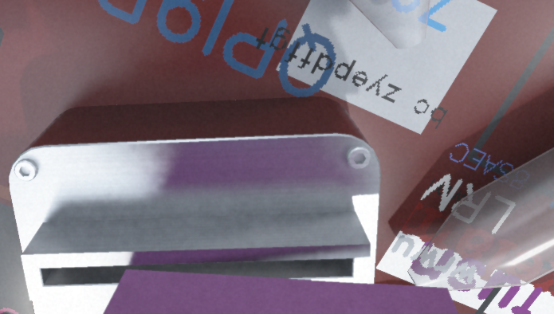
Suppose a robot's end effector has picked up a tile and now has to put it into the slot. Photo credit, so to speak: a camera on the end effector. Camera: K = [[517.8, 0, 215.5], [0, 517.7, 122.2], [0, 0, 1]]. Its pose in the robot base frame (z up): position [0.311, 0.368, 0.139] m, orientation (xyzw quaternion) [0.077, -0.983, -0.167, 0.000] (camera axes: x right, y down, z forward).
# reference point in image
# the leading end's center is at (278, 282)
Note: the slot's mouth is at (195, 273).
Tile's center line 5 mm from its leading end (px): (277, 298)
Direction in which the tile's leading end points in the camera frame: [0.15, -0.33, 0.93]
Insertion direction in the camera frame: [0.03, -0.33, 0.94]
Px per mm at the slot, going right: 4.6
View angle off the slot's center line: 36°
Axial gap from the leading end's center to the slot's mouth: 4 mm
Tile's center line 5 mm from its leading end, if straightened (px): (281, 298)
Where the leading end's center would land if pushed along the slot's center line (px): (277, 269)

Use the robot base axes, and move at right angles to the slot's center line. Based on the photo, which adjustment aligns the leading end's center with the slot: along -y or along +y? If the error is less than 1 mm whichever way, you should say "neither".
+y

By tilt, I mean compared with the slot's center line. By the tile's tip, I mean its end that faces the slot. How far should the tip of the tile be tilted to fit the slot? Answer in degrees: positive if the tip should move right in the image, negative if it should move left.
-7°

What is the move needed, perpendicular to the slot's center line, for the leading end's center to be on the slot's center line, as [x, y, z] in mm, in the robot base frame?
[17.2, 3.8, 0.0]

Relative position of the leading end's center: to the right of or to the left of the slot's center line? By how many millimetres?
18 mm right

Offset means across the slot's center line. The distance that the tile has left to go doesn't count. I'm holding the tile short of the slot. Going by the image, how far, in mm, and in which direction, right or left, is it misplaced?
18 mm, right

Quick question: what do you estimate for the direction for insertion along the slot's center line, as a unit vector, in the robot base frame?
[0.00, 0.00, -1.00]
